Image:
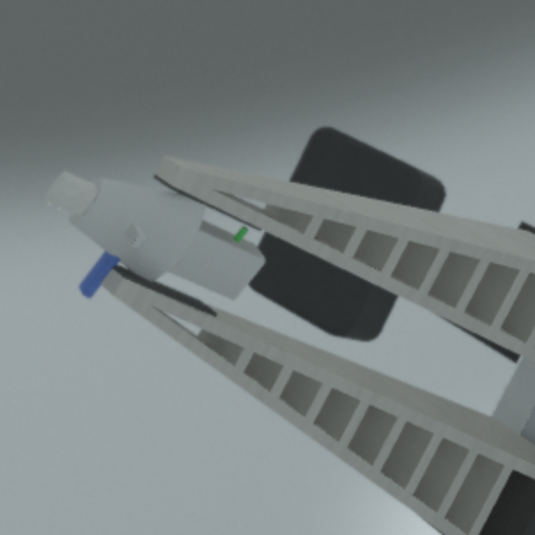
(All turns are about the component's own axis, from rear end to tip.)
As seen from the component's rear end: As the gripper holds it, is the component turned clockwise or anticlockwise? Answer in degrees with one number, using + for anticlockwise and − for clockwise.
+15

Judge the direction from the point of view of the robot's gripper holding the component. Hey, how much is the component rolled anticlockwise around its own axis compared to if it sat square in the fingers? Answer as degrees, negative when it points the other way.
+15
